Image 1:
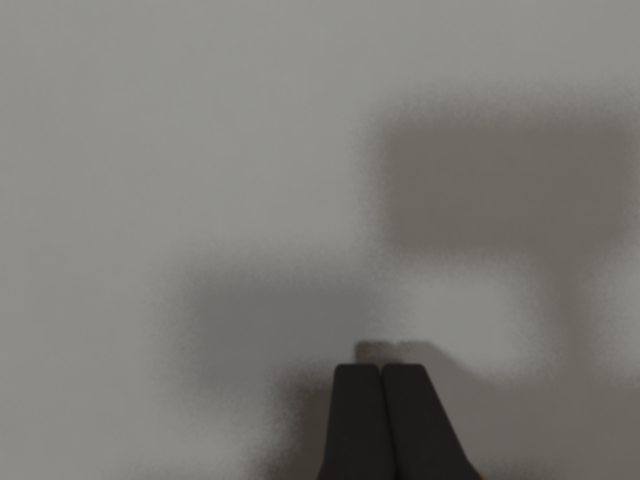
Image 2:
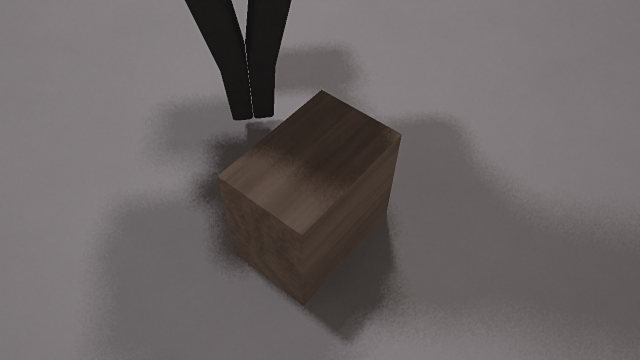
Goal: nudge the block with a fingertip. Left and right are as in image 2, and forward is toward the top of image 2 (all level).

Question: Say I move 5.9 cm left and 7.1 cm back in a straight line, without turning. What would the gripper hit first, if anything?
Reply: Nothing
